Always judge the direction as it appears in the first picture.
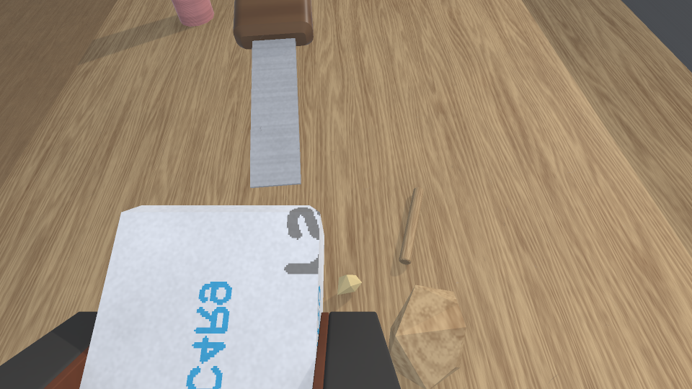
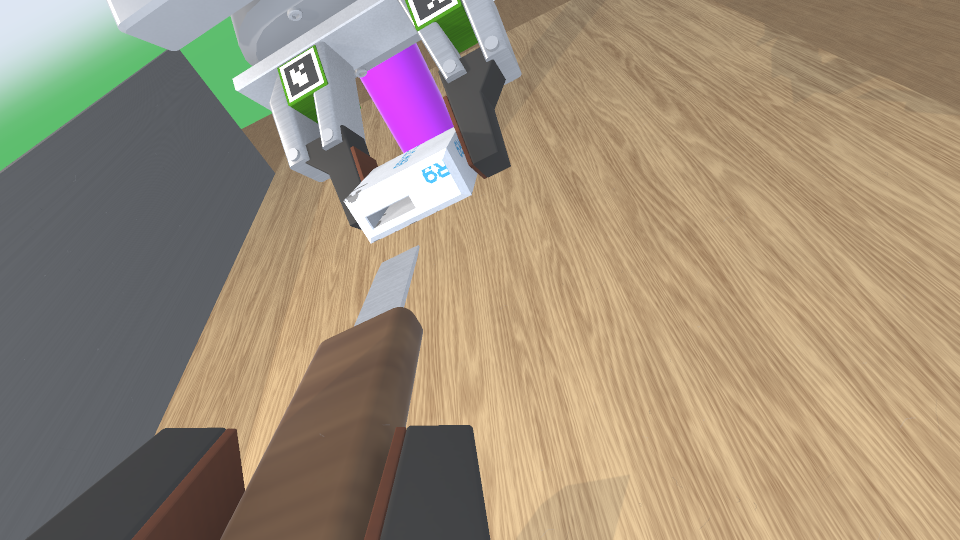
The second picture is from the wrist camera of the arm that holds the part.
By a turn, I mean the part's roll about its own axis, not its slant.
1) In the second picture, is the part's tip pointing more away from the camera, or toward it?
Away
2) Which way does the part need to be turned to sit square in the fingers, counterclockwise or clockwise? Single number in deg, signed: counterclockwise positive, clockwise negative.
26
